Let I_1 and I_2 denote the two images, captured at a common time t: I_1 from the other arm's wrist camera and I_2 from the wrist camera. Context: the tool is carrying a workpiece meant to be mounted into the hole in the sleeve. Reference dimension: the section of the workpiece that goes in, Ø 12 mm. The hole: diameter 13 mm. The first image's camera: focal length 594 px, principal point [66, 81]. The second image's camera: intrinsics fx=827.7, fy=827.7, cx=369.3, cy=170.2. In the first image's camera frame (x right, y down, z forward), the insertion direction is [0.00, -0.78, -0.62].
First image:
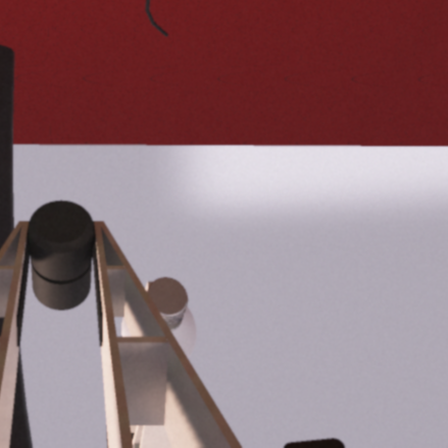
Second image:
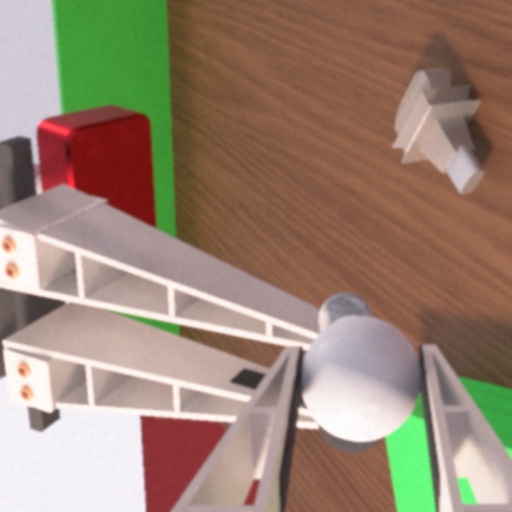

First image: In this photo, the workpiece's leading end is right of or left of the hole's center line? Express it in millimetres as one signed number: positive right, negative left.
30
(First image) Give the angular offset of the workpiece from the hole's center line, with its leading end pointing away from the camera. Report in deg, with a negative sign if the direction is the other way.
-8.5
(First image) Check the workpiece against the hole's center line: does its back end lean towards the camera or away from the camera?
away
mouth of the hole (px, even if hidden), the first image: [61, 284]
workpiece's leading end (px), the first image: [167, 295]
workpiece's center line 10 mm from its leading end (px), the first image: [164, 309]
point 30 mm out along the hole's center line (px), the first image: [62, 337]
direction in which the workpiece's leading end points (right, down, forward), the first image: [-0.02, -0.68, -0.73]
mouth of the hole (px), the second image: [352, 424]
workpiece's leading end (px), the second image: [344, 314]
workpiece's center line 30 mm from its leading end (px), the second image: [363, 388]
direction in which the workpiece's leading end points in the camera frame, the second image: [-0.15, -0.30, 0.94]
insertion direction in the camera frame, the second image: [-0.01, -0.32, 0.95]
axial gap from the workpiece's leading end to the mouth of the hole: 2 mm
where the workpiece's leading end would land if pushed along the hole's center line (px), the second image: [344, 311]
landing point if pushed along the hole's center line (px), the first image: [168, 292]
